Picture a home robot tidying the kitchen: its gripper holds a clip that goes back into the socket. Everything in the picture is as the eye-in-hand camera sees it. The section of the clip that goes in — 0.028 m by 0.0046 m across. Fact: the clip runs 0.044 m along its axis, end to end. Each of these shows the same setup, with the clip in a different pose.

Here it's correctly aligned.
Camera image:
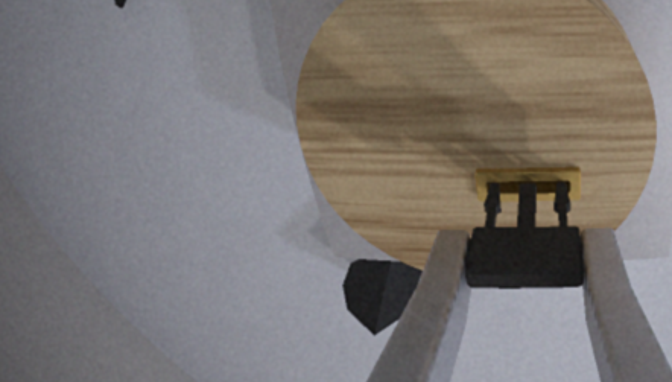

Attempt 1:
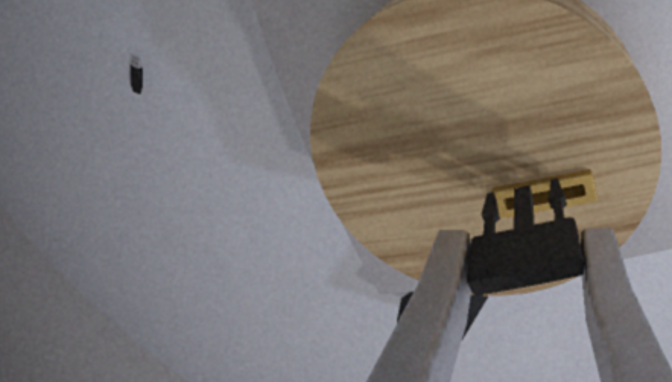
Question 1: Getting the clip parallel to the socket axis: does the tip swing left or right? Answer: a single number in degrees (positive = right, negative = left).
1.6
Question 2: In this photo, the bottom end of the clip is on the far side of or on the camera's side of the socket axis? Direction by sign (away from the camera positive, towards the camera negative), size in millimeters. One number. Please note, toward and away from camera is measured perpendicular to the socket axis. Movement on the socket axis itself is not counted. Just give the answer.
-3.9

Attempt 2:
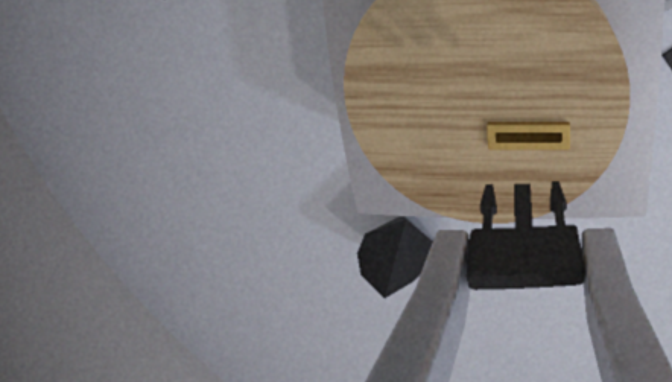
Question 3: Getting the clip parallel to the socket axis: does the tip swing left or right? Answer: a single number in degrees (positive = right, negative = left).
3.2
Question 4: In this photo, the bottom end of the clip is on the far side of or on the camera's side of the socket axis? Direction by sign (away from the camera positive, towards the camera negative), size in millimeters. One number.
-5.4

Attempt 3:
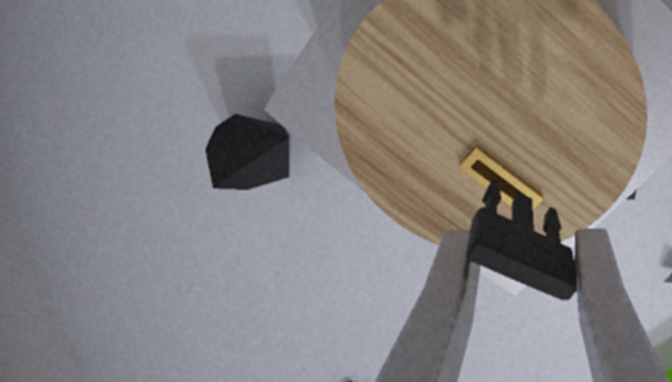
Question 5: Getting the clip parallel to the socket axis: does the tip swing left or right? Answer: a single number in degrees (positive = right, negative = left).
0.9
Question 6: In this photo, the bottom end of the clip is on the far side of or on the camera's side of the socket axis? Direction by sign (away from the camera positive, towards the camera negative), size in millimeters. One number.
-11.0

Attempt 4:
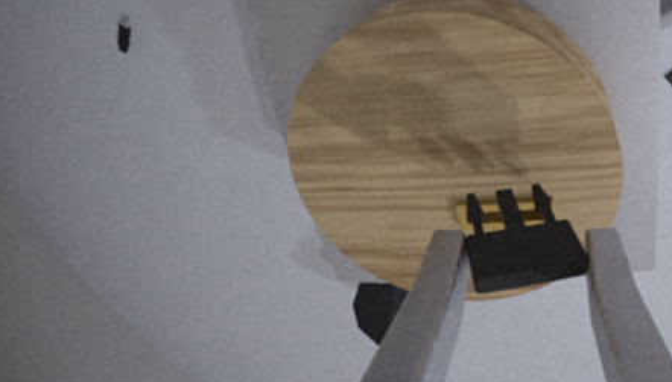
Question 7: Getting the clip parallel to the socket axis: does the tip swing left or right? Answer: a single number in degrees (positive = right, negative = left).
13.4
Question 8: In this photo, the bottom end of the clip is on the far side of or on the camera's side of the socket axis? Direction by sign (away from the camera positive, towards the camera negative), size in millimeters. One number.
-13.6

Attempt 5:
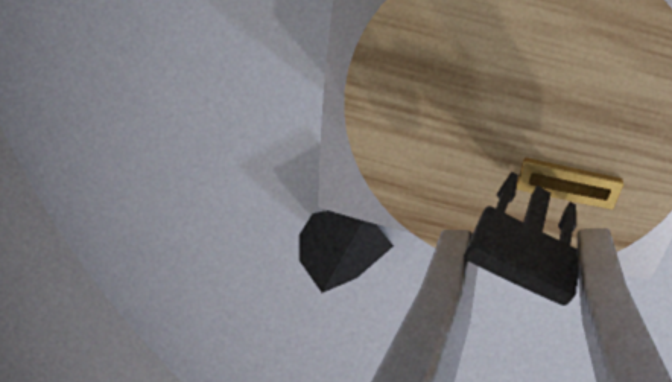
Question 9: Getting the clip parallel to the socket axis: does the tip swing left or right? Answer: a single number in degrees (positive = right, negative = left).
-7.3
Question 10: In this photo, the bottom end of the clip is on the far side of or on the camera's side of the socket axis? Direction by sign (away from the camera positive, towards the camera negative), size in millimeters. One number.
0.6

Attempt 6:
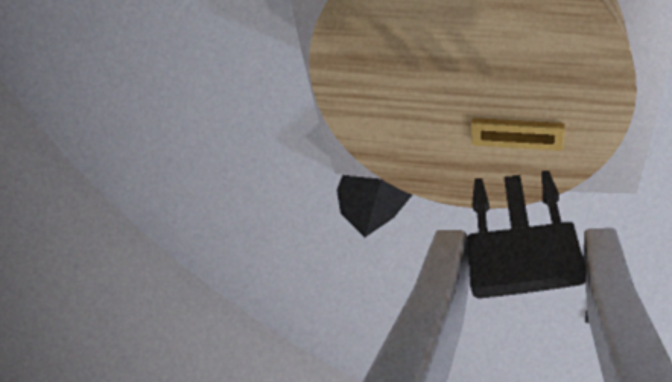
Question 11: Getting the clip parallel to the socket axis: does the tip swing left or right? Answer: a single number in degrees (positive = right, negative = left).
8.8
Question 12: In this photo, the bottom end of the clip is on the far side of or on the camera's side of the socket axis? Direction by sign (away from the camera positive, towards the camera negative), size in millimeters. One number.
-6.7

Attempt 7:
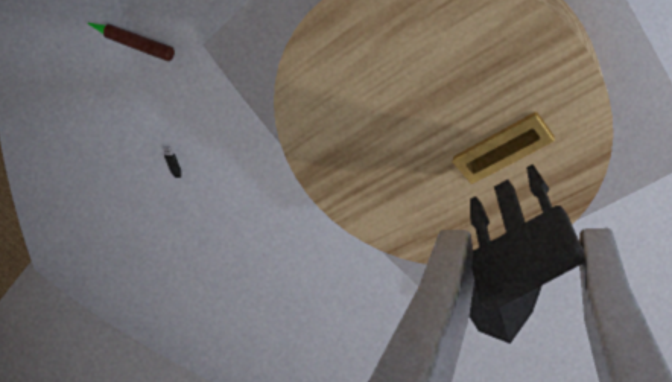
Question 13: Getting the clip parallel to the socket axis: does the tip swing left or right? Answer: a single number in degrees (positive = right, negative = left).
12.3
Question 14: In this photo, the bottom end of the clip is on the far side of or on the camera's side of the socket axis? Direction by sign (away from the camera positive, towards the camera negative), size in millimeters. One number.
7.0
